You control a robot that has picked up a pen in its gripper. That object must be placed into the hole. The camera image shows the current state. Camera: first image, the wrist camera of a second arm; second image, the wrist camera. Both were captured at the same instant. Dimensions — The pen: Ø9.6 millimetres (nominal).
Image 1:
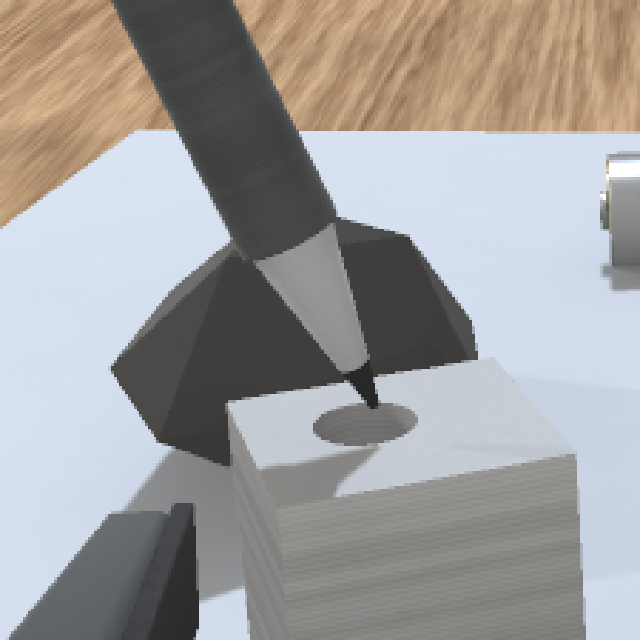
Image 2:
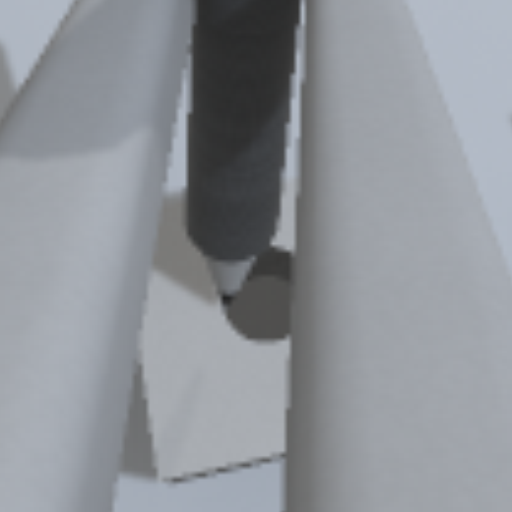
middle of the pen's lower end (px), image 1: (375, 406)
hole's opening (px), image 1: (365, 423)
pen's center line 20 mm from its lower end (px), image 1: (281, 218)
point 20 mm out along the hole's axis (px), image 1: (348, 223)
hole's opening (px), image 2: (266, 294)
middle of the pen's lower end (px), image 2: (226, 301)
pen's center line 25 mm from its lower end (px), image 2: (234, 184)
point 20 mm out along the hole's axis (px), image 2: (266, 275)
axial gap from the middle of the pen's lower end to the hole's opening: 3.5 mm
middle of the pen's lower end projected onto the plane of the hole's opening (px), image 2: (226, 304)
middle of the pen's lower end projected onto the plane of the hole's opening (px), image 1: (378, 440)

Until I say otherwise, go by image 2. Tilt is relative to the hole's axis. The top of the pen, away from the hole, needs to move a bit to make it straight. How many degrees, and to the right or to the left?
2.1° to the left

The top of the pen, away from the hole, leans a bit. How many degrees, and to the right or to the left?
2.1° to the right

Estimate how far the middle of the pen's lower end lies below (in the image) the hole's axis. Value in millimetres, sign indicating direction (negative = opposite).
1.1

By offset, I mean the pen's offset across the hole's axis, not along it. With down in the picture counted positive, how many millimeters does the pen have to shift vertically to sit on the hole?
-1.1 mm

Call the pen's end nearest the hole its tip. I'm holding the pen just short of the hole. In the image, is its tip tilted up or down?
Down

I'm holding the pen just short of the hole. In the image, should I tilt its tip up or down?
Up
